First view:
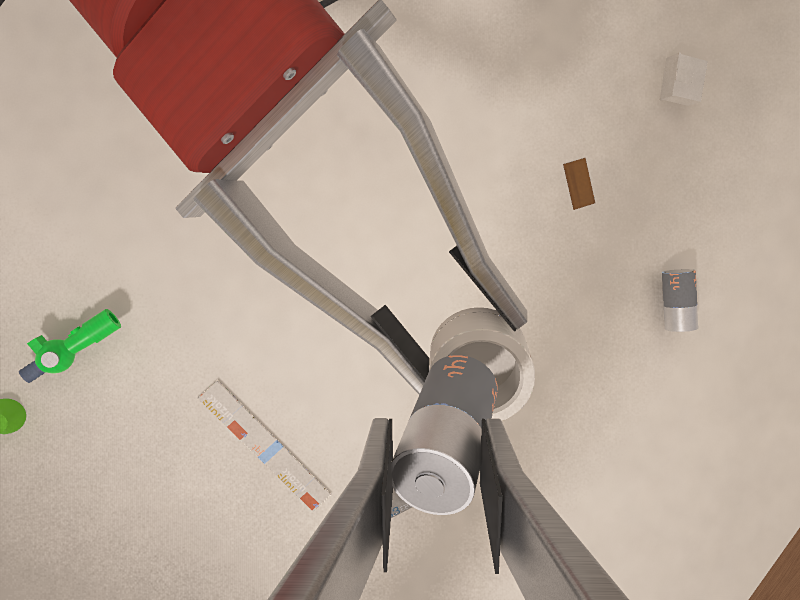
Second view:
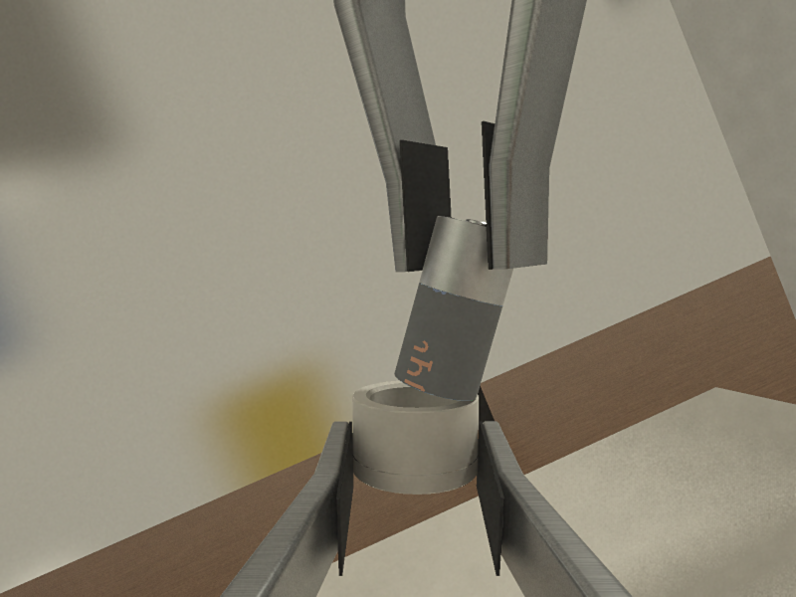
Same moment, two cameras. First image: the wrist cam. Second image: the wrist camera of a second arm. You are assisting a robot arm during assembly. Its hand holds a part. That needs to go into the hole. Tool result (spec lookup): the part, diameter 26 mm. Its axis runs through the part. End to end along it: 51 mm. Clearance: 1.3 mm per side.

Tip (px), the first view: [462, 384]
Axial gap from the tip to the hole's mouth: 3.6 mm
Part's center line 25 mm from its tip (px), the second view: [456, 307]
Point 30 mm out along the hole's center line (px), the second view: [415, 298]
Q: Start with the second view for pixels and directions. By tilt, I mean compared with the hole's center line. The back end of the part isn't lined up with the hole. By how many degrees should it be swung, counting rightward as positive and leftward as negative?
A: -15°
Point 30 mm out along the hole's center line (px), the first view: [486, 420]
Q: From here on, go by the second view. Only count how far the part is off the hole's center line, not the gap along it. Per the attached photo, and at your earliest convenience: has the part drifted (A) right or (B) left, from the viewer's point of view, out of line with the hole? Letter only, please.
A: A
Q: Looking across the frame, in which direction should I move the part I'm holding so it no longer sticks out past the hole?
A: To the left.
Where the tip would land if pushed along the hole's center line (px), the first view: [462, 379]
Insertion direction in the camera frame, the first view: [0.08, -0.32, 0.94]
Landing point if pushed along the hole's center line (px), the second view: [434, 397]
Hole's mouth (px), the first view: [481, 378]
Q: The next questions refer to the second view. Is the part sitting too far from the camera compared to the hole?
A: No
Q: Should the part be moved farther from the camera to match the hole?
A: Yes
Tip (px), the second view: [434, 385]
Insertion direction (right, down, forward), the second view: [0.00, 1.00, 0.09]
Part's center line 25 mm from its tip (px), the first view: [448, 428]
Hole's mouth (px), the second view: [415, 394]
